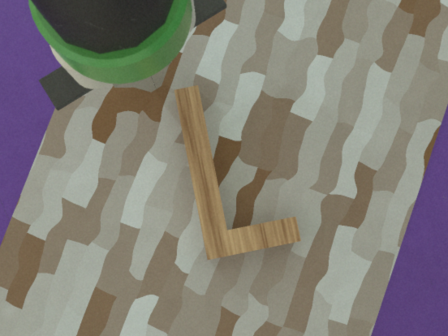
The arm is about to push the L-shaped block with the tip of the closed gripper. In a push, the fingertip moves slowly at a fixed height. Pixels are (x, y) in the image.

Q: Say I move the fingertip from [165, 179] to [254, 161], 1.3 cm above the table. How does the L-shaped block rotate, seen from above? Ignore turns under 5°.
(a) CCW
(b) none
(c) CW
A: c
